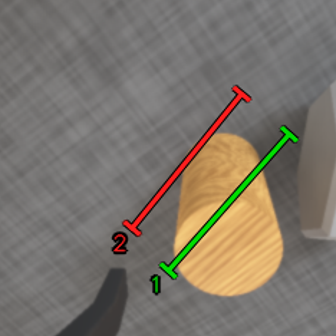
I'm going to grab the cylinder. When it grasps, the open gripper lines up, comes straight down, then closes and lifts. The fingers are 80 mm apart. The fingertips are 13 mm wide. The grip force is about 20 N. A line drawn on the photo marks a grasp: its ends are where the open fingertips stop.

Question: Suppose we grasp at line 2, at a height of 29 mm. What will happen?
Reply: It slips out as the fingers close.
